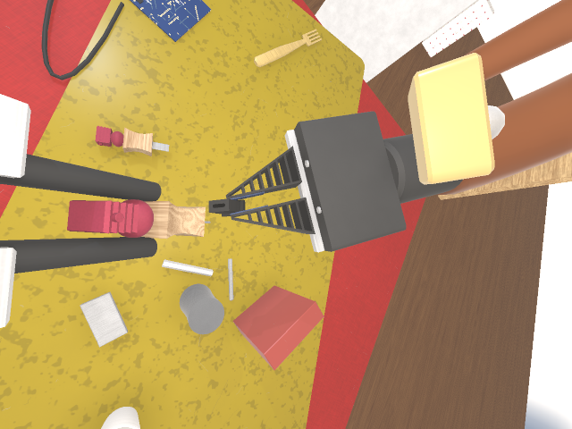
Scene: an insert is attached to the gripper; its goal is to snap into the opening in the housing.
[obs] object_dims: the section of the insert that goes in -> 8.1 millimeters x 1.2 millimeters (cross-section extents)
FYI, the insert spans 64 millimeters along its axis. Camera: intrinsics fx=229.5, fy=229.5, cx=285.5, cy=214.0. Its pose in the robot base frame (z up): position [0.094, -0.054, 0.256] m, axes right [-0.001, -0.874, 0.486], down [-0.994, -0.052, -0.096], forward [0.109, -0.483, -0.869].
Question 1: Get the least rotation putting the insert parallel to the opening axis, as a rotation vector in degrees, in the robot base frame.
[0, 0, 0]
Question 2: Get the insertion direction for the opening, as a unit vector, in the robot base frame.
[0.04, -0.69, -0.73]
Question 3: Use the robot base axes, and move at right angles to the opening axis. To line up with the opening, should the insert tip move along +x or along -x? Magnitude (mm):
11 mm +x
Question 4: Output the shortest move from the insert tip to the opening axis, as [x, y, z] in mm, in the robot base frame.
[11.4, 1.0, -0.3]
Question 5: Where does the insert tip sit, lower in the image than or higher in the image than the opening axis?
Lower
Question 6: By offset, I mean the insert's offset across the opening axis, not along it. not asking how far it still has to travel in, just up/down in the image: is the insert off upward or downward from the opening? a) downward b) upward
a
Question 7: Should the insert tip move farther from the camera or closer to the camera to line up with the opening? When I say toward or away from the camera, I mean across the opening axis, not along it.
Farther
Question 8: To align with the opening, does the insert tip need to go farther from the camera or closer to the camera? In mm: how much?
2 mm farther
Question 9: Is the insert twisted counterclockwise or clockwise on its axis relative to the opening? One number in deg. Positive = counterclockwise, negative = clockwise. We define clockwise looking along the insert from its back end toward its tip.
-6
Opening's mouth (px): [218, 205]
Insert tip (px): [204, 222]
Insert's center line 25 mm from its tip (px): [174, 220]
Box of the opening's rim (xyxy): [212, 203, 224, 207]
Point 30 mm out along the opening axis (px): [188, 200]
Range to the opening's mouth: 15.8 cm
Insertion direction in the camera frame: [0.25, 0.06, 0.97]
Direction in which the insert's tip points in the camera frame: [0.25, 0.06, 0.97]
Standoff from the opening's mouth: 17 mm
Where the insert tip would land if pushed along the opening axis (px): [219, 222]
